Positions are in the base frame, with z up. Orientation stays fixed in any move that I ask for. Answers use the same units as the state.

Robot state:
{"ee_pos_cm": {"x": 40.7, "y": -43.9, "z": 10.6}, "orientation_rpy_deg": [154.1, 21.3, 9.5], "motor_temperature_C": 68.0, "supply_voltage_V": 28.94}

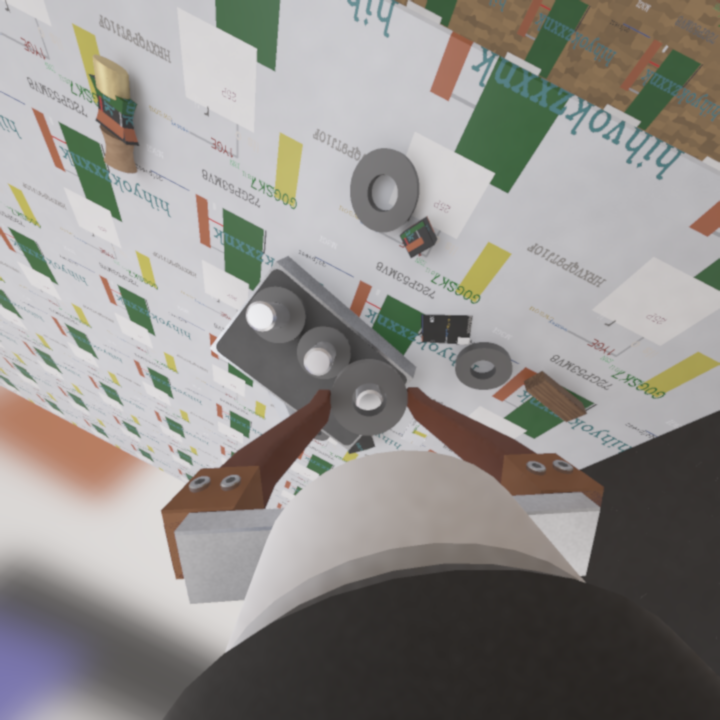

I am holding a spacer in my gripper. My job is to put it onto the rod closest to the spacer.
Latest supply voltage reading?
28.94 V
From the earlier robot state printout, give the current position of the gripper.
{"x": 40.7, "y": -43.9, "z": 10.6}
